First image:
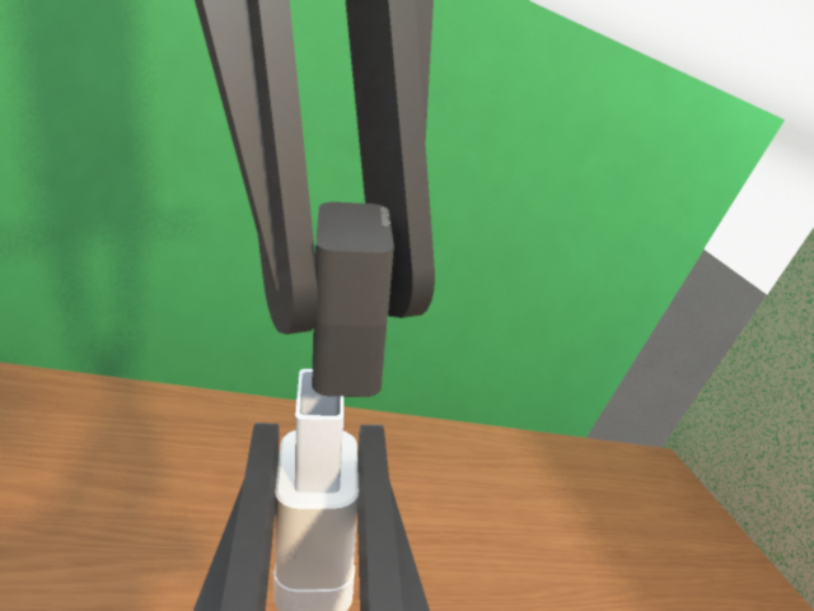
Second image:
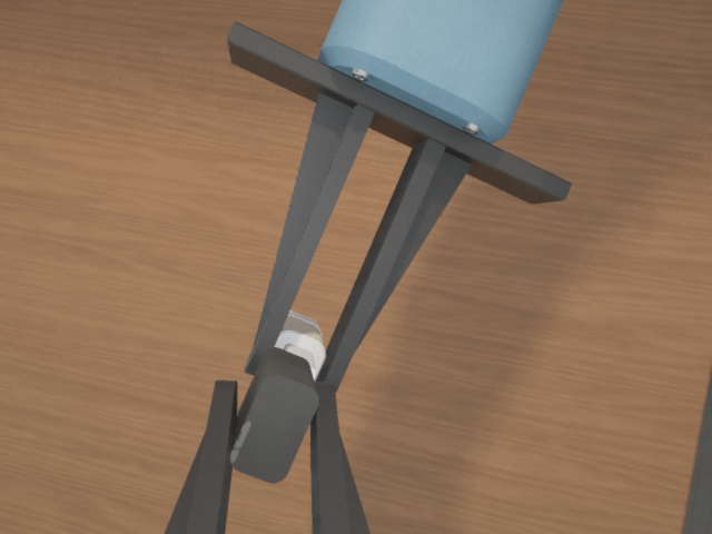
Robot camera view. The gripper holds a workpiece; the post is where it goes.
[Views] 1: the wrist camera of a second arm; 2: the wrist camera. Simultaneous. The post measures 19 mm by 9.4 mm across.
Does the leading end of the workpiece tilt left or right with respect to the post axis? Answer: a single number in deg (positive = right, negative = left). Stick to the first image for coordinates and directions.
0

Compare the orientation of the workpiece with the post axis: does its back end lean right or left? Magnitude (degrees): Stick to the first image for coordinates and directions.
0°

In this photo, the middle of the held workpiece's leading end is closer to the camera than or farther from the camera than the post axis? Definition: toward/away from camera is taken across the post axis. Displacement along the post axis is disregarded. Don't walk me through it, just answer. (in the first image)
Closer

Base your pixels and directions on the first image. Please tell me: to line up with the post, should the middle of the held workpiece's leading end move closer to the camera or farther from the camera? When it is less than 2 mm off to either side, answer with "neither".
neither

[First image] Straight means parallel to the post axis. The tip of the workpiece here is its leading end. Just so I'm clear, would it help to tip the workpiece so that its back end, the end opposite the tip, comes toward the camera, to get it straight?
No

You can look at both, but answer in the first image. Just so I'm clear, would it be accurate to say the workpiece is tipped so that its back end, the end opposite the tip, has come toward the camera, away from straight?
Yes

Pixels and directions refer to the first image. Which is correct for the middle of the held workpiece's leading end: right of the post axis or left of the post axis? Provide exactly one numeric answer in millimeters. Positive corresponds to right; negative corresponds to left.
5.0

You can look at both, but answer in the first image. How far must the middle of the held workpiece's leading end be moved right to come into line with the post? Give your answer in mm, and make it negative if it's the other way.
-5.0

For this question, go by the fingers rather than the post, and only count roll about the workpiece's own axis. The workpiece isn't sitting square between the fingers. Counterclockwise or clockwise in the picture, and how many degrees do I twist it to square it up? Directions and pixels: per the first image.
Counterclockwise, 21°
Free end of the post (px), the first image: (320, 392)
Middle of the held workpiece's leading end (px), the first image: (346, 363)
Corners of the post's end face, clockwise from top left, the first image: (299, 368), (342, 369), (343, 419), (295, 418)
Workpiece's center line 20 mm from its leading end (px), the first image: (351, 274)
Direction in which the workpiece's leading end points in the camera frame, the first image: [-0.09, 0.87, 0.48]
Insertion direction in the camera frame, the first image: [-0.08, 0.90, 0.43]
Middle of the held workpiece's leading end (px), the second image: (274, 392)
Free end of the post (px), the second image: (288, 394)
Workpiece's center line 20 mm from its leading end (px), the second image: (274, 415)
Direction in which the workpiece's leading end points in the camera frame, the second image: [-0.13, -0.07, 0.99]
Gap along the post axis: 8.0 mm
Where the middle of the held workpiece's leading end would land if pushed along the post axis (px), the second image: (274, 382)
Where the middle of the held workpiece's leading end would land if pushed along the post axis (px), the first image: (344, 397)

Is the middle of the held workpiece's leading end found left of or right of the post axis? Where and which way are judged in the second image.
Left

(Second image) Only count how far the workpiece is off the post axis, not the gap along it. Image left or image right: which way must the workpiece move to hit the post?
Image right
